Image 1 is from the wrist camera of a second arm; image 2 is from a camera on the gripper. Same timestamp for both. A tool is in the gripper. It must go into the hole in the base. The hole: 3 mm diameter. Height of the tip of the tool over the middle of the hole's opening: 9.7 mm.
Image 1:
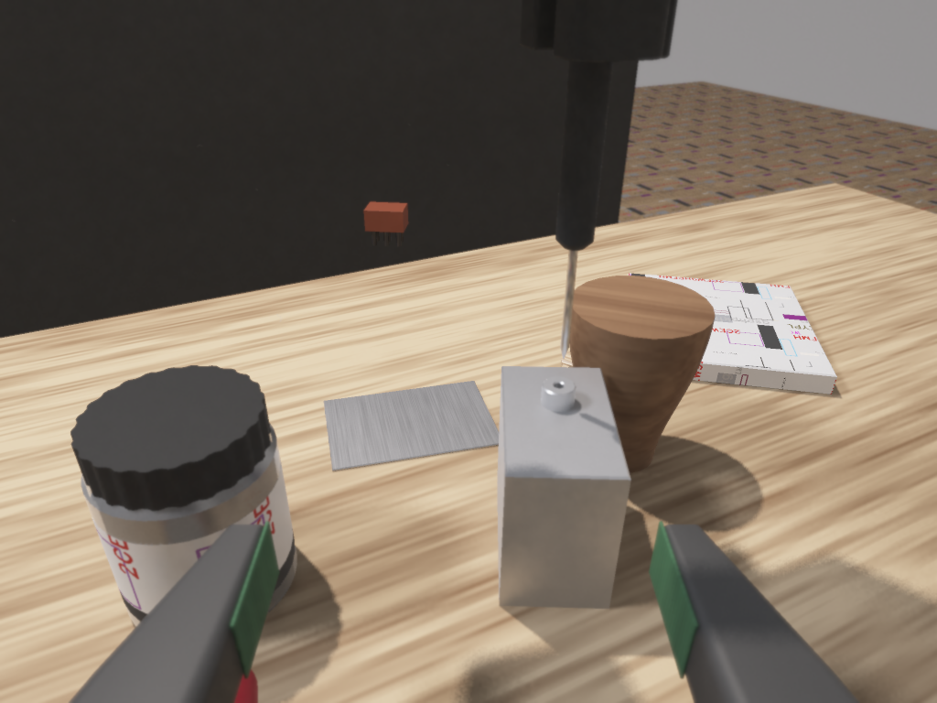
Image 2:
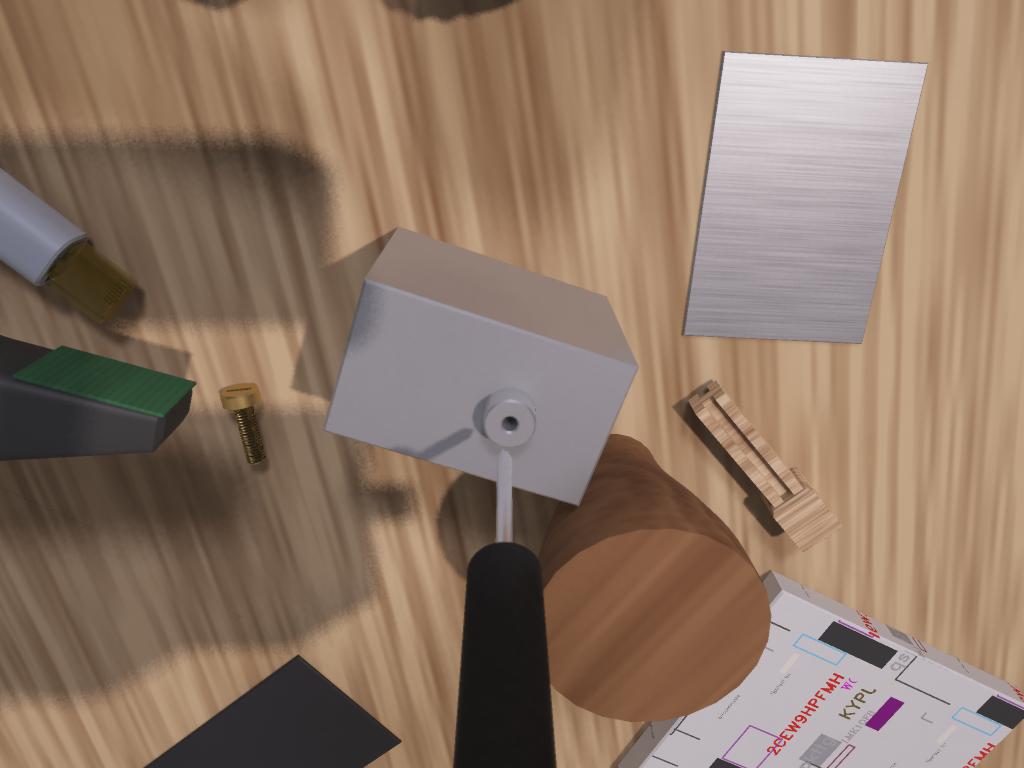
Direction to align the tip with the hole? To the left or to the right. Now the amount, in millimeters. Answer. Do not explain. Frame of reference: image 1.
Left, 1 mm

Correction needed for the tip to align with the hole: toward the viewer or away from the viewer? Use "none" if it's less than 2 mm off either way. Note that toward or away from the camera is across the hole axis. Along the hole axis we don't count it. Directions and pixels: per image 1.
none

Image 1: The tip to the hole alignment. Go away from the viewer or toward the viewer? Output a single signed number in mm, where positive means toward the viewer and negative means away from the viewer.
-1

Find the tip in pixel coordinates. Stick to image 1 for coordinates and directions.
(563, 358)

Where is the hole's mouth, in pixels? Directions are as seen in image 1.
(559, 384)

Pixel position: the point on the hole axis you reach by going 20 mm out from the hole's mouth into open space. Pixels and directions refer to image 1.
(564, 324)

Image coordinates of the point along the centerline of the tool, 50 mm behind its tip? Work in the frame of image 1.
(579, 184)

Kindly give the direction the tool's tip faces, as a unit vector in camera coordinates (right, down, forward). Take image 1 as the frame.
[0.00, 0.86, 0.51]

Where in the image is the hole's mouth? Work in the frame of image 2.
(509, 424)

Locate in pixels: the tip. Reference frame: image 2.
(504, 449)

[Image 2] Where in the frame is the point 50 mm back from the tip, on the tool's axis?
(504, 648)

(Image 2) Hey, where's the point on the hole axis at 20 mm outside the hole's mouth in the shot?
(510, 477)

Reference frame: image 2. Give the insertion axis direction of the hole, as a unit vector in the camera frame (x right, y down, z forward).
[-0.01, -0.38, 0.93]

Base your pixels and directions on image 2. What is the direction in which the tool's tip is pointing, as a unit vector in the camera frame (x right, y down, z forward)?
[-0.01, -0.38, 0.93]

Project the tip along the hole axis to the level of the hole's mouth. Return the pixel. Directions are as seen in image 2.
(504, 425)

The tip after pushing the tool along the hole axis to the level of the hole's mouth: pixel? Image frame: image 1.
(560, 386)
